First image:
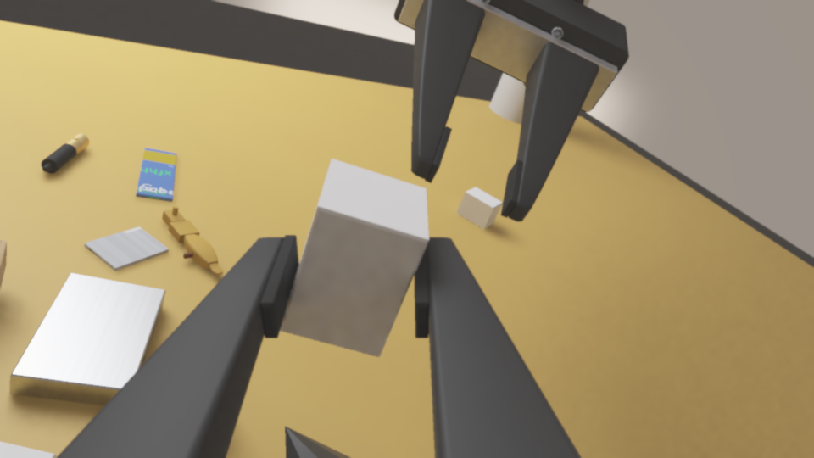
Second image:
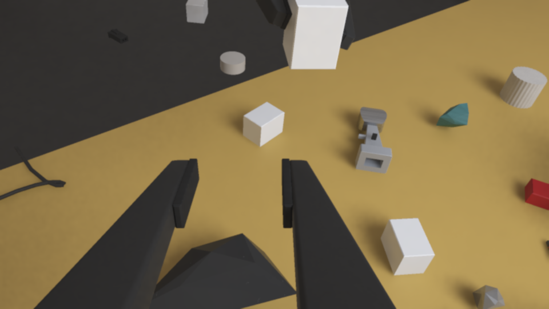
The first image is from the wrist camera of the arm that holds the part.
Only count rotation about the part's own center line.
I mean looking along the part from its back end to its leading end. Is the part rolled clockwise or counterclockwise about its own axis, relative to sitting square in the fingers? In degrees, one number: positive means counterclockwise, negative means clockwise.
-19.1
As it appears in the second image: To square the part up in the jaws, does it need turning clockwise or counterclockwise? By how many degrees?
19.1° clockwise
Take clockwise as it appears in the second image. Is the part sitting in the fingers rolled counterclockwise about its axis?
yes
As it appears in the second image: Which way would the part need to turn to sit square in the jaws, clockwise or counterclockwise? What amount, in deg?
19.1° clockwise
